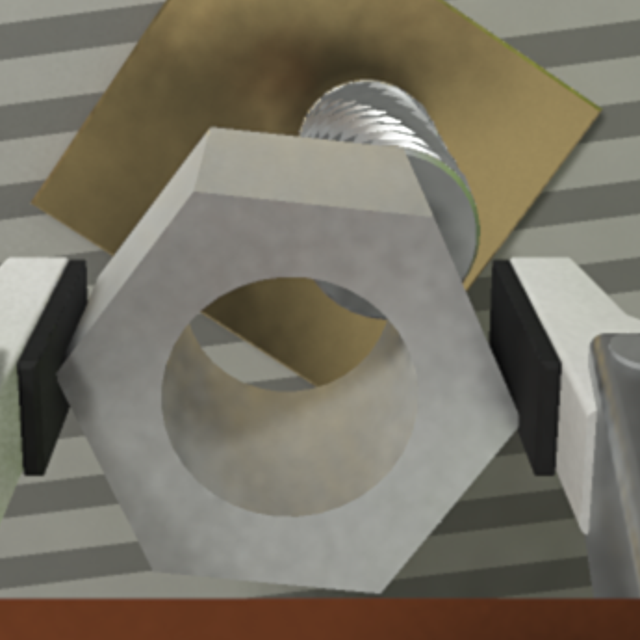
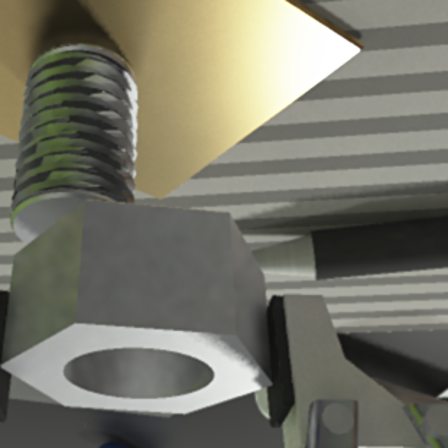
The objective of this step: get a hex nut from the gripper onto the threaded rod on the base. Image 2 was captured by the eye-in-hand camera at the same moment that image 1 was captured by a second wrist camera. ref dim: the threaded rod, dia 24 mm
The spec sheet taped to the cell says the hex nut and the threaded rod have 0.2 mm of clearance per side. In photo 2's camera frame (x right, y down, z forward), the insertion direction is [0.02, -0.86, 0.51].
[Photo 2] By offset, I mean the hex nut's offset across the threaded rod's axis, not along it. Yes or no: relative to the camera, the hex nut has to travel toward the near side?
No
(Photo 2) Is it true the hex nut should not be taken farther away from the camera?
No
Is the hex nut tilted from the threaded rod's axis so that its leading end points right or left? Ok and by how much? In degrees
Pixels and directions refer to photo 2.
Right, 1 degree
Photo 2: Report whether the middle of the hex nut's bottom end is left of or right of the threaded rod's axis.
Right
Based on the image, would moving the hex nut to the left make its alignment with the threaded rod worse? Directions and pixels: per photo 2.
No
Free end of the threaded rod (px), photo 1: [390, 236]
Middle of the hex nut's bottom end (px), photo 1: [287, 295]
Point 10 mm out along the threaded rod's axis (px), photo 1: [400, 271]
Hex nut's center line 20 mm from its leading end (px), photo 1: [289, 396]
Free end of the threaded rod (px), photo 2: [71, 229]
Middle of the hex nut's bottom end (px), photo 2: [141, 263]
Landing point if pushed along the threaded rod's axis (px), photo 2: [141, 221]
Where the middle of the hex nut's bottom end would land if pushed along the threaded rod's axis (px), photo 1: [288, 261]
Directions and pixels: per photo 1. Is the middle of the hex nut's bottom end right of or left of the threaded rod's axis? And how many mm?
Left, 13.3 mm
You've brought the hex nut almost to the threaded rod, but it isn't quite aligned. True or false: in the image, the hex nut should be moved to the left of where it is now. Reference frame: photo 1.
False
